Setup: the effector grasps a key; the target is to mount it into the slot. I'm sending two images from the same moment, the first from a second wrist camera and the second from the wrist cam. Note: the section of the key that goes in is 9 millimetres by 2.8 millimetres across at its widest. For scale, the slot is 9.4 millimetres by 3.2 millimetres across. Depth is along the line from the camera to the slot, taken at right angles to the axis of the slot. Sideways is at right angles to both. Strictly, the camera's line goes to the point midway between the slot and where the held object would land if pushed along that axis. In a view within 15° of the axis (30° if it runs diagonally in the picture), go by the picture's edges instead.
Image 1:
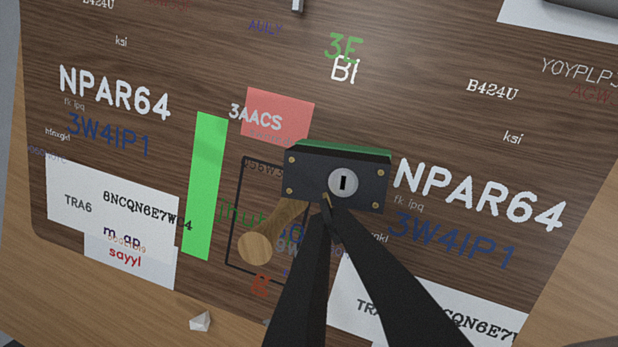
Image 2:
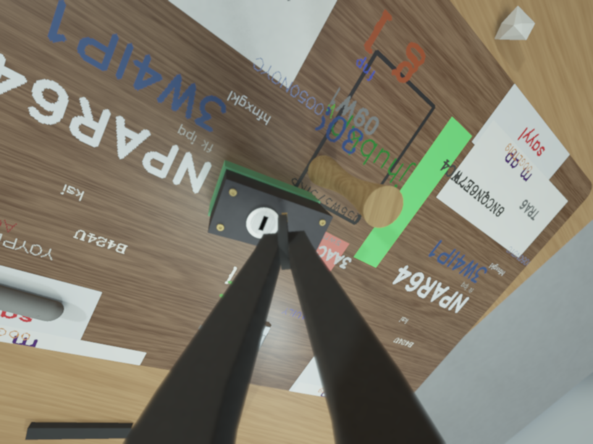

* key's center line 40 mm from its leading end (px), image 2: x=284, y=244
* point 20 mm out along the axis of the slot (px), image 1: x=339, y=192
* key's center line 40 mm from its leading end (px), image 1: x=331, y=223
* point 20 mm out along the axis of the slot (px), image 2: x=268, y=238
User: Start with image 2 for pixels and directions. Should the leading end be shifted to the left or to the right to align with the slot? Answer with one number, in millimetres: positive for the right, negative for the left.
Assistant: -13
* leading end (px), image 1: x=326, y=197
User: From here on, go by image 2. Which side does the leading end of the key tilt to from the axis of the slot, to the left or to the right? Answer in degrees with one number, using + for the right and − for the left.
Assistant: 10
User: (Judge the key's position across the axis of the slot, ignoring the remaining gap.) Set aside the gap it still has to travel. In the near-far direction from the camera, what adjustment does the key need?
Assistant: Move it farther from the camera.
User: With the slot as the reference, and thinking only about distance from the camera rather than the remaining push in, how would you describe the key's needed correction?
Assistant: Further from the camera
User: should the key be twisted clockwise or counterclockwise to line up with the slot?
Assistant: clockwise
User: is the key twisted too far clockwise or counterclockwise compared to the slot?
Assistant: counterclockwise
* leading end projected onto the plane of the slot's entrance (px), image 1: x=327, y=195
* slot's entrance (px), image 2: x=263, y=223
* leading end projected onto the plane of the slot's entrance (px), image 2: x=283, y=212
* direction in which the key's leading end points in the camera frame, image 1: [0.00, -0.23, 0.97]
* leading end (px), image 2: x=284, y=215
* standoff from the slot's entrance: 4 mm
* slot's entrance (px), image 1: x=343, y=182
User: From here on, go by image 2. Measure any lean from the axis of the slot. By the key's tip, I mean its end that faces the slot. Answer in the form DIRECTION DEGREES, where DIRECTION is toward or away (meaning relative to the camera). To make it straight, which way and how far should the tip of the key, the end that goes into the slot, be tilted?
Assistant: toward 8
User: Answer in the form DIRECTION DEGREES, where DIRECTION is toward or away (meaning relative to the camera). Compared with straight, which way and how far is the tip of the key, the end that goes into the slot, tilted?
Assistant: away 8
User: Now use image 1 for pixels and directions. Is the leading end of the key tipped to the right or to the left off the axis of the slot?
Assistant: left
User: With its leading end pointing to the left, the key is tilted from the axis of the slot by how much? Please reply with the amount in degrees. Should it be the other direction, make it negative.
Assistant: 12
